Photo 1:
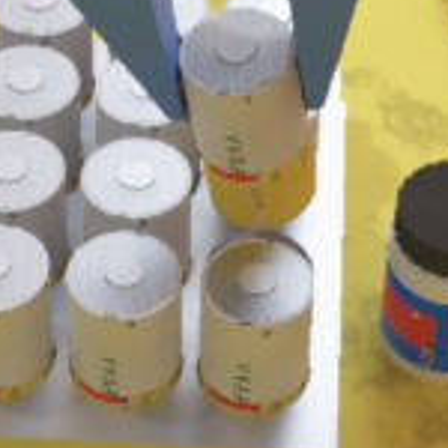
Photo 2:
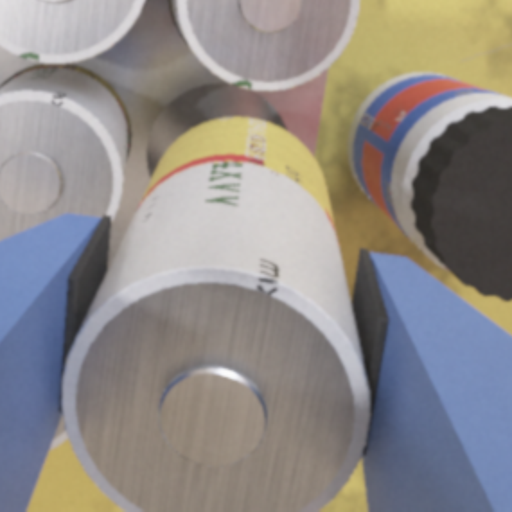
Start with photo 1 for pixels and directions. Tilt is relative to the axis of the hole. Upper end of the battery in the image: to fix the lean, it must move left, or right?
right

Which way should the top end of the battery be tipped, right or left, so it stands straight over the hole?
It should be tipped right.

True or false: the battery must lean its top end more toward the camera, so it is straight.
False

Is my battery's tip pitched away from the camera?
Yes.

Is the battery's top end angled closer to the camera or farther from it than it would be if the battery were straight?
It's angled closer to the camera.
